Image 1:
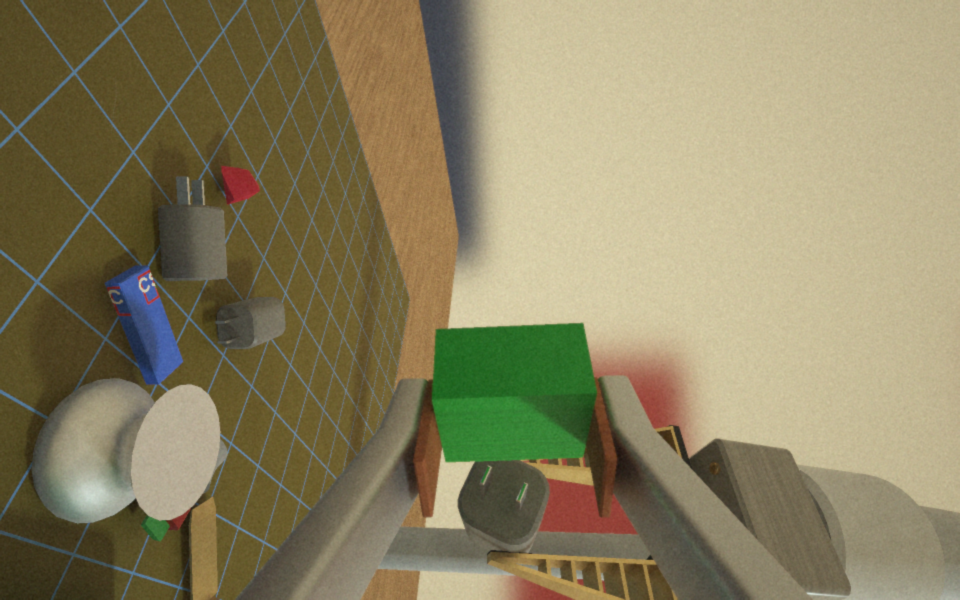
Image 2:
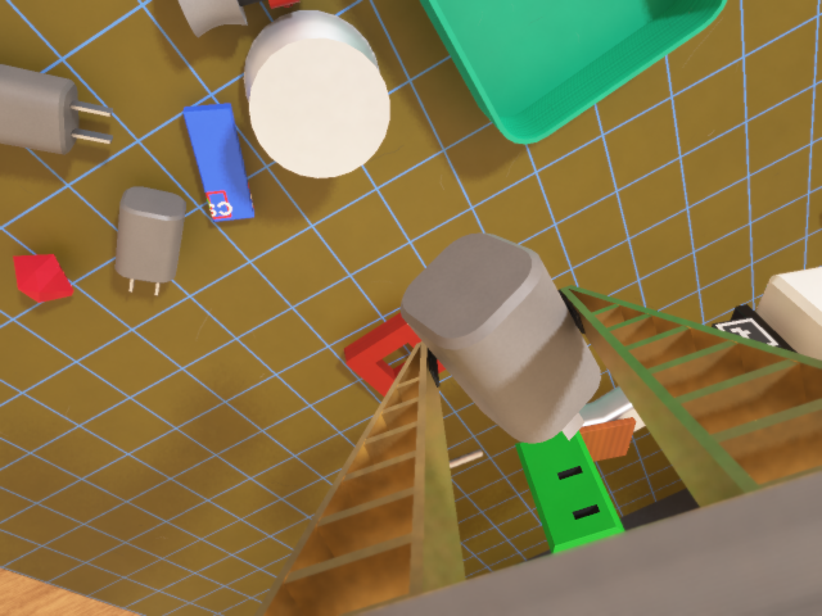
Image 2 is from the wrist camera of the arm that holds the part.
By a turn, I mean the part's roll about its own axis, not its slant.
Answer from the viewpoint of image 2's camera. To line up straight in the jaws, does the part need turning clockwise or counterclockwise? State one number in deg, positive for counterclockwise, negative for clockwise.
-26.8

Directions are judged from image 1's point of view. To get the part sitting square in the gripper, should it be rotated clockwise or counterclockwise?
Counterclockwise

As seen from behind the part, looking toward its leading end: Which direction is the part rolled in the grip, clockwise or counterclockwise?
Counterclockwise
